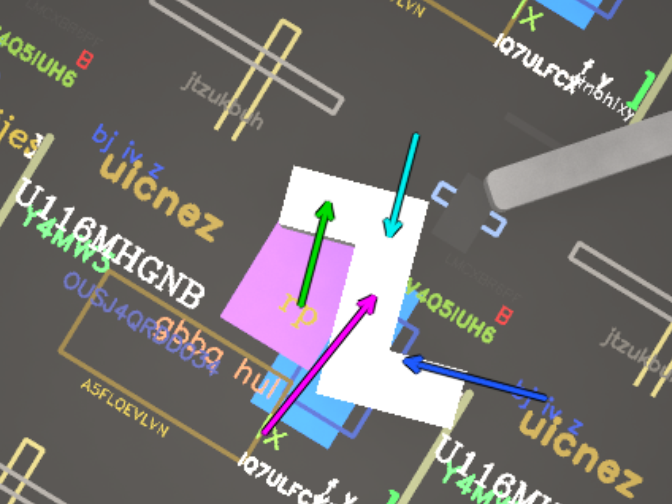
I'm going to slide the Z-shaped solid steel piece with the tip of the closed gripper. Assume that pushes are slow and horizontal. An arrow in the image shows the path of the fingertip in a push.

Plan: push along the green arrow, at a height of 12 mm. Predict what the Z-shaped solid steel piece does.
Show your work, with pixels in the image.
The push goes from (301, 304) to (327, 204).
In the image, it goes mostly up.
The center of mass is at (371, 297).
The push's line passes left of the center of mass.
Pushing up, left of the center of mass, turns it clockwise.
Answer: It slides, and turns clockwise by about 20° (seen from above).
